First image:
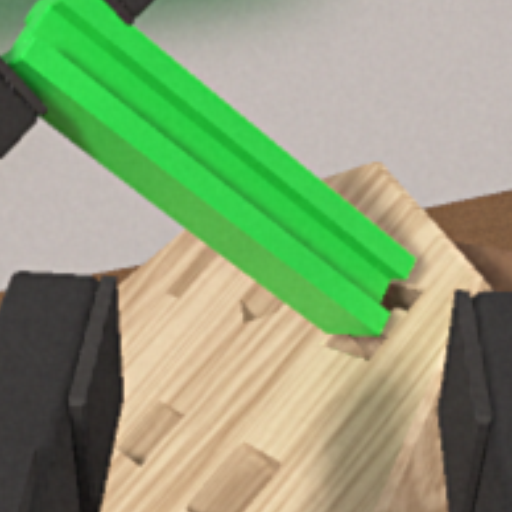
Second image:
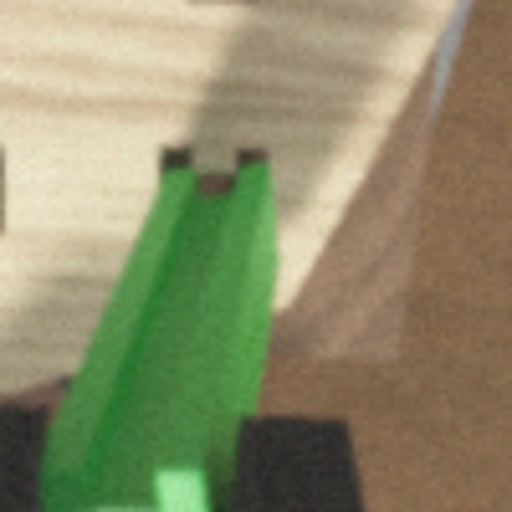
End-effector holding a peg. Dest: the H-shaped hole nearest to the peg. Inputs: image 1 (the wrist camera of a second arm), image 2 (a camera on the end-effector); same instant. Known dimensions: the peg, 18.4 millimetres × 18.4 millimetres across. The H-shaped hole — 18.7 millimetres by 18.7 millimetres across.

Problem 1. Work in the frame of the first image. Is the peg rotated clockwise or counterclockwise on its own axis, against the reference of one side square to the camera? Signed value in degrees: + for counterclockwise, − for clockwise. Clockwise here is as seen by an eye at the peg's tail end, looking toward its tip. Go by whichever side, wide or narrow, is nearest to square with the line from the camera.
23
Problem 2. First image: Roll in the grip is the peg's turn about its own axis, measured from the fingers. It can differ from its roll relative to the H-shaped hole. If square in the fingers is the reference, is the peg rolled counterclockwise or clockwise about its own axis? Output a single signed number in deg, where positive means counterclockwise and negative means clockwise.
10
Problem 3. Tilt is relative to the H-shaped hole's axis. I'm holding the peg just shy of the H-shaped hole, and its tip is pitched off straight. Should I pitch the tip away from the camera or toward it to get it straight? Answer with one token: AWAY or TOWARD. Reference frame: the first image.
TOWARD
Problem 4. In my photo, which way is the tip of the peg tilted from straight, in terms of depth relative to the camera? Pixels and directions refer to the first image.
Away from the camera
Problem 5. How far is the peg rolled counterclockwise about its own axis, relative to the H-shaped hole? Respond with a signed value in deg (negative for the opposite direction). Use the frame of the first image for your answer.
10
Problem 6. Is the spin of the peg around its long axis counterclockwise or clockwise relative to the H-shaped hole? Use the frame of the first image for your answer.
Counterclockwise
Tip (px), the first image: (372, 298)
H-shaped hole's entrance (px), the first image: (371, 317)
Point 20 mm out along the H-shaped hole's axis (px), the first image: (314, 254)
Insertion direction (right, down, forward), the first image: [0.63, 0.70, 0.33]
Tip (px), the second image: (224, 215)
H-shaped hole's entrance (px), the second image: (211, 196)
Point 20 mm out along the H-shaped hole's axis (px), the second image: (214, 244)
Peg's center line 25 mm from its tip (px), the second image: (206, 277)
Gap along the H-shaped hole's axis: 4 mm
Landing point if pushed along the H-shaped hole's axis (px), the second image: (223, 206)
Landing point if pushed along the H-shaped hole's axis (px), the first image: (383, 310)
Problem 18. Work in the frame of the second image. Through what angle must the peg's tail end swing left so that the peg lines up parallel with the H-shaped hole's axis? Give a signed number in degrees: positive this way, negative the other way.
-9
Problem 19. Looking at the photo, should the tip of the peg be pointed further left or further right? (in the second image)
It should be pointed further left.
